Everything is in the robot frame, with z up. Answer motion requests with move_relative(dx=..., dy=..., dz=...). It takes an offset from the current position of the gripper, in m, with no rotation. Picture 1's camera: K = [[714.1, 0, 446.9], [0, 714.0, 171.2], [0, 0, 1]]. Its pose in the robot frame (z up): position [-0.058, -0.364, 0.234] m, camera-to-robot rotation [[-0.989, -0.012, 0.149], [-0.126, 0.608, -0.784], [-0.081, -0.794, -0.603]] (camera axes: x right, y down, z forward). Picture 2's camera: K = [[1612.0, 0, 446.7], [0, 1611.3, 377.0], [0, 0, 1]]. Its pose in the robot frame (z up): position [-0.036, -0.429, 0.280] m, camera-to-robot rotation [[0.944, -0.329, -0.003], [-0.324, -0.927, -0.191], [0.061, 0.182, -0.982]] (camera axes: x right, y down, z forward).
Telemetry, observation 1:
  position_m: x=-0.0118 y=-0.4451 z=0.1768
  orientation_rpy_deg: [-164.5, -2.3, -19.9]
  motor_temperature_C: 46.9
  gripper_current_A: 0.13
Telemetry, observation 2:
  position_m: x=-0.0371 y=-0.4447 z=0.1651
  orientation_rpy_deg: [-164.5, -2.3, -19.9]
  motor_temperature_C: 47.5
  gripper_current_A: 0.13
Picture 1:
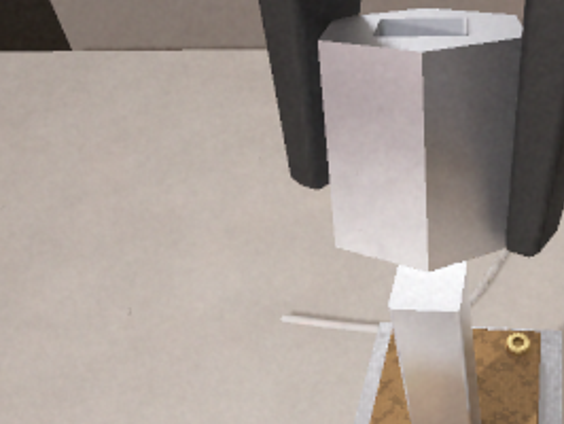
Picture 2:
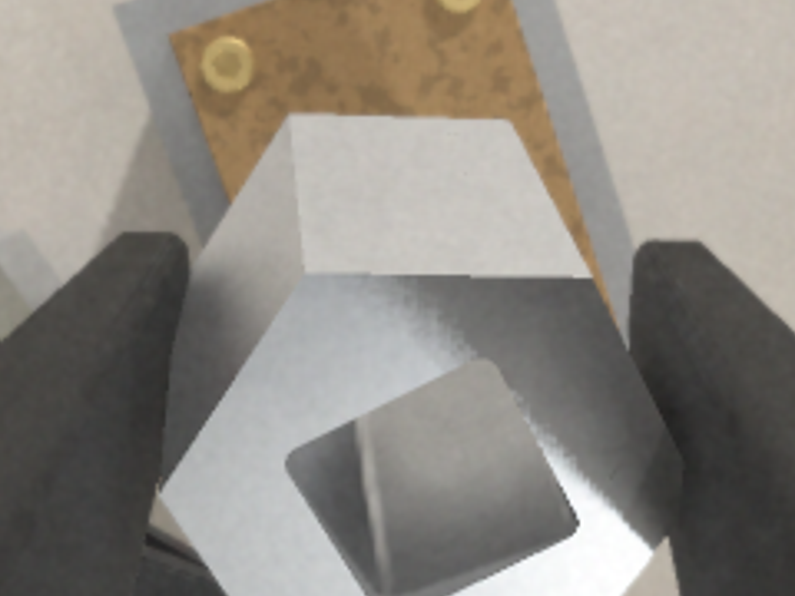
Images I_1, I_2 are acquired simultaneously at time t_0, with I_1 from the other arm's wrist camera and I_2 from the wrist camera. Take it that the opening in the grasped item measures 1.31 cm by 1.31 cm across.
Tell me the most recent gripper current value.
0.13 A
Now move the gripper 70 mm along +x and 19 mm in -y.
move_relative(dx=0.0700, dy=-0.0190, dz=0.0000)
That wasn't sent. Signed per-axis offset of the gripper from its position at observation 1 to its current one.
x=-0.0253 y=0.0004 z=-0.0117
